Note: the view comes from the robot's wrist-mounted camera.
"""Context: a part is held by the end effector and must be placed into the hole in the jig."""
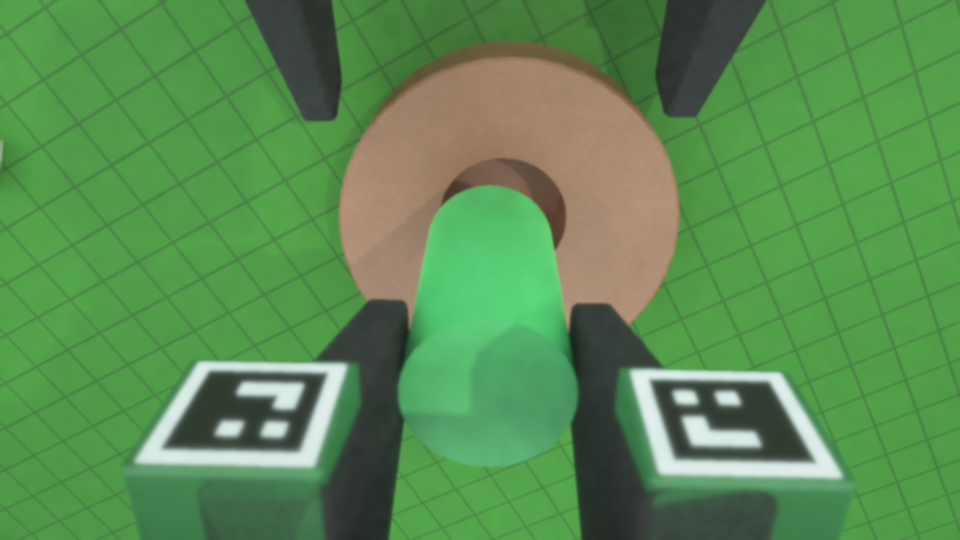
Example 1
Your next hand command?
Shift the part 3 mm right and 1 mm closer to the camera. Then push it straight in.

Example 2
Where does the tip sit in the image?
[489, 244]

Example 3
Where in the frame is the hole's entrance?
[502, 219]

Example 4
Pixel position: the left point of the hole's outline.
[439, 219]

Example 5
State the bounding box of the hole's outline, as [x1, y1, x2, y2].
[439, 158, 566, 276]

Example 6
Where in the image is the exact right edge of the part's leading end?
[551, 244]

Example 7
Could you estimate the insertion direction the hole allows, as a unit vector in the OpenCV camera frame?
[0.02, -0.44, 0.90]

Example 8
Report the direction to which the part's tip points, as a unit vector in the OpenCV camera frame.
[0.02, -0.44, 0.90]

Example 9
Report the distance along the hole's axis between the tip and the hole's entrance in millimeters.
11 mm

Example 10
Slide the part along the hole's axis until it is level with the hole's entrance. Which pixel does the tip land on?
[490, 223]

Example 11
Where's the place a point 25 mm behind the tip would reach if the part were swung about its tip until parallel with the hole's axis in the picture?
[488, 302]

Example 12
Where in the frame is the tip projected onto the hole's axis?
[503, 239]
